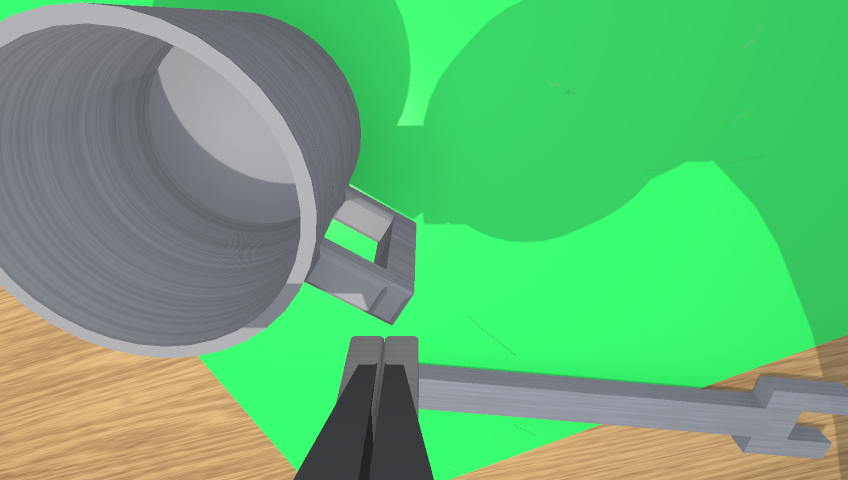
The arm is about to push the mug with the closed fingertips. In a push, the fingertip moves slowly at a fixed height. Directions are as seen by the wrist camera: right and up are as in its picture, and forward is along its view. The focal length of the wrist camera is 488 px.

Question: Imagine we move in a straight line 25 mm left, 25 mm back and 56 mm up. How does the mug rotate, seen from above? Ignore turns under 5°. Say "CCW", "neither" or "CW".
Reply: CCW

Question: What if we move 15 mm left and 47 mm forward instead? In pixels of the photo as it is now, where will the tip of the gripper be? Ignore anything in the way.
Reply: (354, 328)

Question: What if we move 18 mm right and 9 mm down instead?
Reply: (452, 397)

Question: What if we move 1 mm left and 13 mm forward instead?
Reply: (387, 350)

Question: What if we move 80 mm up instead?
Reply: (385, 57)
